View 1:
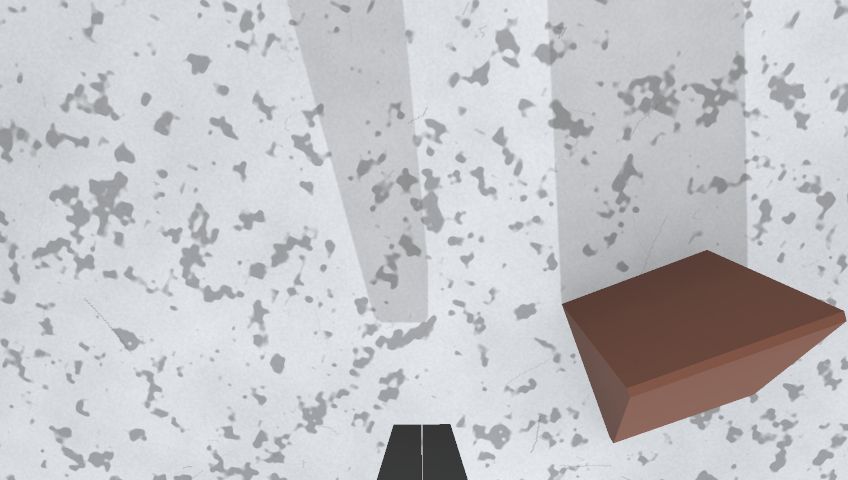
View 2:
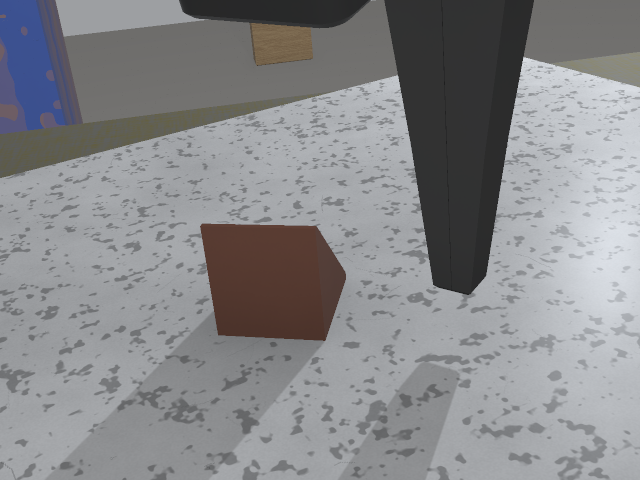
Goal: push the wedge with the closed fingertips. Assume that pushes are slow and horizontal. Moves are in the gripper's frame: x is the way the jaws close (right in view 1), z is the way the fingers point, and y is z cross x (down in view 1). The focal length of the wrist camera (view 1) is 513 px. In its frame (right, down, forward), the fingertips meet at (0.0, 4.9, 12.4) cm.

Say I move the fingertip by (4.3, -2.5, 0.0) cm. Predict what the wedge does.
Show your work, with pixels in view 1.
The push goes from (422, 444) to (606, 348).
In view 1, it goes mostly right.
The center of mass is at (677, 352).
The push's line passes above the center of mass.
Pushing right, above the center of mass, turns it clockwise.
Answer: It slides, and turns clockwise by about 20° (seen from above).
